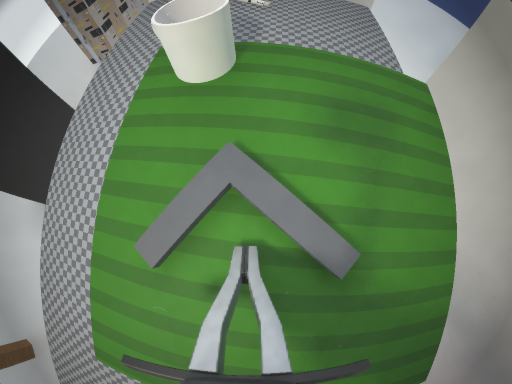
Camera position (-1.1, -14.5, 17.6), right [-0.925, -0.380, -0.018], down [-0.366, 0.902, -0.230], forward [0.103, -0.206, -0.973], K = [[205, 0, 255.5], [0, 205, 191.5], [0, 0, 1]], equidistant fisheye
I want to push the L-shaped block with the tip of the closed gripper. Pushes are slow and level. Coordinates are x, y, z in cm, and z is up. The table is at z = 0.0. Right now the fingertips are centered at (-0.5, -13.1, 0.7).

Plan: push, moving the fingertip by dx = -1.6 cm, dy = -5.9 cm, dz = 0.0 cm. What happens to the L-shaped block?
It slides, and turns counterclockwise by about 20° (seen from above).
